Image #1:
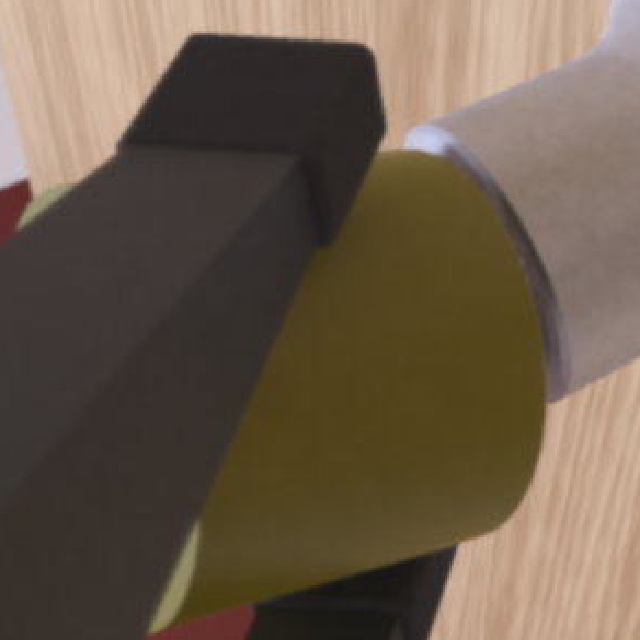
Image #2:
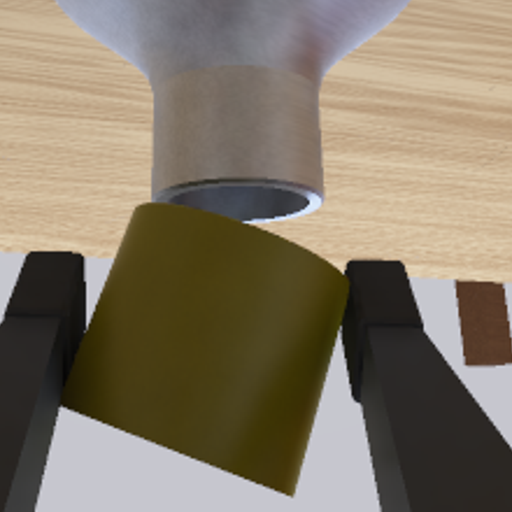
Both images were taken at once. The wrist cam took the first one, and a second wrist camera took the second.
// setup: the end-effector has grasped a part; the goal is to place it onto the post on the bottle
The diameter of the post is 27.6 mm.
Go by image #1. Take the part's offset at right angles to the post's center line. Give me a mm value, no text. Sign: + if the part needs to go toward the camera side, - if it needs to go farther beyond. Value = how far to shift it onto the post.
-4.3
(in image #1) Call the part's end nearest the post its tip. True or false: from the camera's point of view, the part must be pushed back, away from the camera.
True
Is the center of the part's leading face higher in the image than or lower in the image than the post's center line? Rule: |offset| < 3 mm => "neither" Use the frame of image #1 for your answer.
Lower
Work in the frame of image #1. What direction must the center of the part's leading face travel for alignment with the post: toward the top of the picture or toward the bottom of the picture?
Up
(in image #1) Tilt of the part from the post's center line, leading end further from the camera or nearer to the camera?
Further
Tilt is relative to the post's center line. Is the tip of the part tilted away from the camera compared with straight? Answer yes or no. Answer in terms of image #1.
yes
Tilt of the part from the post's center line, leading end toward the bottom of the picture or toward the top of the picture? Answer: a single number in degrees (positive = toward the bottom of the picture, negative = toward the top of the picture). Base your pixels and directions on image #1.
14
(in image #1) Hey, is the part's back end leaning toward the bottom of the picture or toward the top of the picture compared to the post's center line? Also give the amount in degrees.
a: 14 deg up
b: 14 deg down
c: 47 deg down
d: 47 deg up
a
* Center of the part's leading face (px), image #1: [432, 344]
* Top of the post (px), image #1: [478, 269]
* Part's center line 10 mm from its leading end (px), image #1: [324, 366]
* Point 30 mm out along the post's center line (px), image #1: [153, 425]
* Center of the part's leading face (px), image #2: [240, 248]
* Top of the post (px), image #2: [237, 204]
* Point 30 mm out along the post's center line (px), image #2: [241, 412]
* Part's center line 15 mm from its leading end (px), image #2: [206, 350]
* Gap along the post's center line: 8.1 mm
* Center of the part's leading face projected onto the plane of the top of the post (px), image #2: [239, 195]
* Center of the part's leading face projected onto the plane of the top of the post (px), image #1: [514, 304]
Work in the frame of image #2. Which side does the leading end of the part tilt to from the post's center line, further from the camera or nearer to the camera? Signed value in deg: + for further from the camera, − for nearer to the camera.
1
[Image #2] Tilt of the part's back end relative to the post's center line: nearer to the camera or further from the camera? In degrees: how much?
1 deg nearer
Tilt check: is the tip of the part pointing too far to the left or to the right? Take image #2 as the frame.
right
